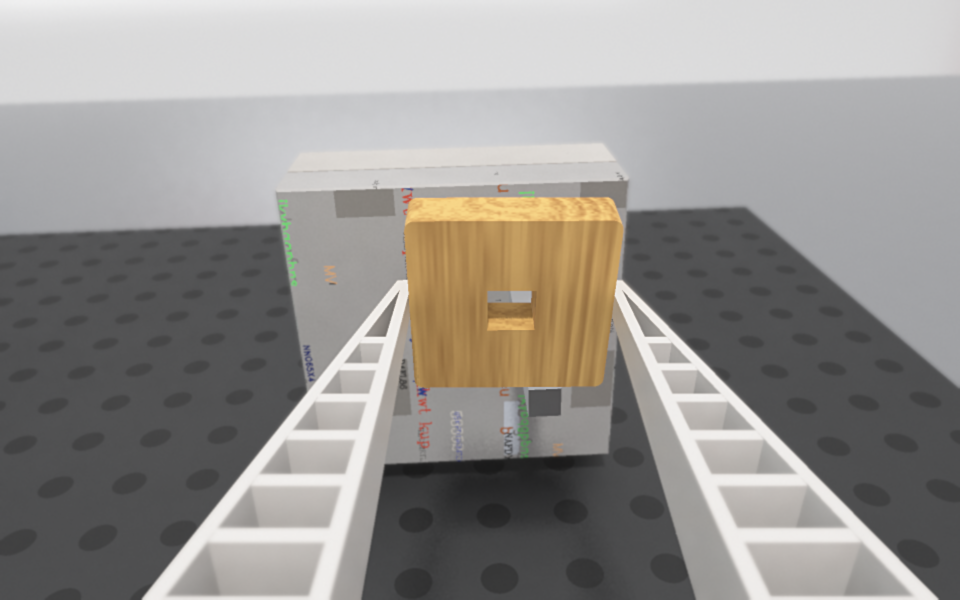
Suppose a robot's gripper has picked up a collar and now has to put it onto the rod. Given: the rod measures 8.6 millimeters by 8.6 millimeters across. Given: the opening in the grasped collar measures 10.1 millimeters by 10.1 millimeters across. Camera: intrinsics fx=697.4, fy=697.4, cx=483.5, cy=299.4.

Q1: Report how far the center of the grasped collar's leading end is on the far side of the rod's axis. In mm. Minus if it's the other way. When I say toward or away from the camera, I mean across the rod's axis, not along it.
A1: -40.9

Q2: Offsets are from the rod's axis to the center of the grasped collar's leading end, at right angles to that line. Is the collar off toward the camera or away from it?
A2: toward

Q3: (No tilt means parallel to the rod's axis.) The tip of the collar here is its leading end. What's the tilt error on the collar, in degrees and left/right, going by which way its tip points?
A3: 3° right

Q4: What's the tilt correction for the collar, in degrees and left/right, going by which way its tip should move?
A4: 3° left

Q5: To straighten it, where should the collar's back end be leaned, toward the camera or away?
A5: It should be leaned toward the camera.

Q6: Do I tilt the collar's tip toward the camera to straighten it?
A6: No.

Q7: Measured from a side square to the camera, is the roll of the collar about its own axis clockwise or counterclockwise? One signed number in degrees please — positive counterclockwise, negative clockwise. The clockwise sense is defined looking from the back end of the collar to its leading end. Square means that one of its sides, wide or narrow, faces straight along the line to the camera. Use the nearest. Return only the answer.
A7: -5

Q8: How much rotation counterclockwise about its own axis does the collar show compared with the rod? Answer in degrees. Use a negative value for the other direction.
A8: -1

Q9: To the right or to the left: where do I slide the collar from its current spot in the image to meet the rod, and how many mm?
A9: To the right, 2.6 mm

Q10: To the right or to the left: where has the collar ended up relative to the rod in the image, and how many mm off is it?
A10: To the left, 2.6 mm
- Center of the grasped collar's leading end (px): (509, 283)
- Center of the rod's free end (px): (544, 402)
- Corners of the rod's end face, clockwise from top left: (528, 390), (561, 388), (560, 415), (528, 417)
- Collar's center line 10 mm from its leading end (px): (511, 310)
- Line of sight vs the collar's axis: 34°
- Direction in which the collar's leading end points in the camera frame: [-0.02, -0.57, 0.82]
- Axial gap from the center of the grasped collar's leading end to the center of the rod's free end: 10.1 mm
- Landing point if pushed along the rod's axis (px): (505, 265)
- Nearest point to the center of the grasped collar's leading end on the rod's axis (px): (550, 426)
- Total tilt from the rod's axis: 8°
